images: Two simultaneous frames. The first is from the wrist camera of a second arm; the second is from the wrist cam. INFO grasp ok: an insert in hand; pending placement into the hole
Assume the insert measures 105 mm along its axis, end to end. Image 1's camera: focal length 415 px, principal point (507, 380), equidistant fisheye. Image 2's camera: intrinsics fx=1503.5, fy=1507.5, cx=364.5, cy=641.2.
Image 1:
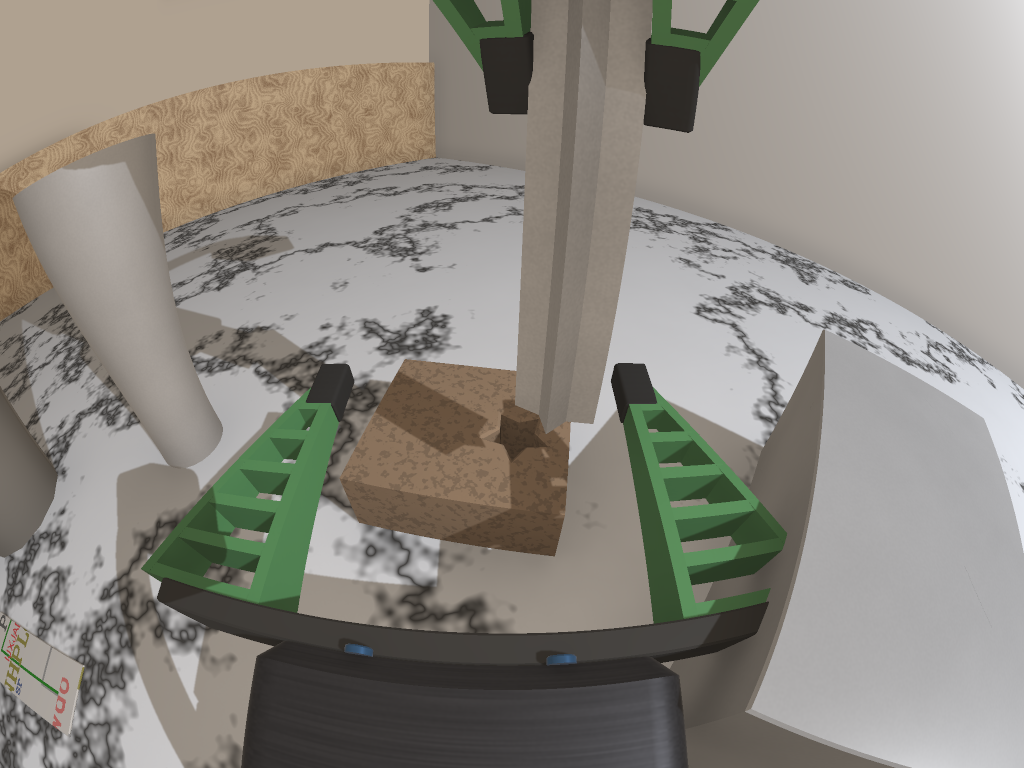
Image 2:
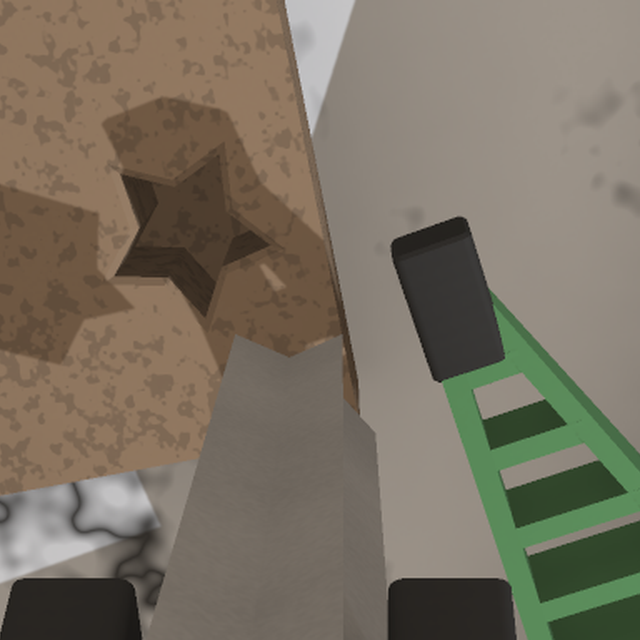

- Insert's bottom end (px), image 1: (556, 406)
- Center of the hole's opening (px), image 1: (516, 433)
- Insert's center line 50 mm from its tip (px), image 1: (578, 221)
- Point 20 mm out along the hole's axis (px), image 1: (518, 389)
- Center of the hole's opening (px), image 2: (185, 235)
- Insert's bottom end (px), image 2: (290, 406)
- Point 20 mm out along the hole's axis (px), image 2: (170, 262)
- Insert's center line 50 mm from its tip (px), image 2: (274, 545)
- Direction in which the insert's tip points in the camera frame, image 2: [-0.01, -0.41, 0.91]
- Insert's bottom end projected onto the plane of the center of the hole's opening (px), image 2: (297, 348)
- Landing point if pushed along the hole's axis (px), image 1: (546, 478)
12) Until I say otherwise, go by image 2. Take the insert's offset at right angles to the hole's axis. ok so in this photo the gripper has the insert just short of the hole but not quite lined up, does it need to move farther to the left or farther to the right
farther to the left
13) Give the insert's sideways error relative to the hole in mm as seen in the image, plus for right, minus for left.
+15.4 mm
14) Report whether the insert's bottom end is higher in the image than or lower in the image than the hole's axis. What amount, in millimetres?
Lower, 15.9 mm
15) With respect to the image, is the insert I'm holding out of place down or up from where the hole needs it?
down
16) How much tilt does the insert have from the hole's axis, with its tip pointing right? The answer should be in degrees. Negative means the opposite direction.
0
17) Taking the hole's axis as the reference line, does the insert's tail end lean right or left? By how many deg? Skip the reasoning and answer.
0 deg
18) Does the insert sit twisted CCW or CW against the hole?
It sits twisted 11° CW.
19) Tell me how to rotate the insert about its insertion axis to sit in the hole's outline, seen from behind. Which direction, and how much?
Counterclockwise, 11 degrees
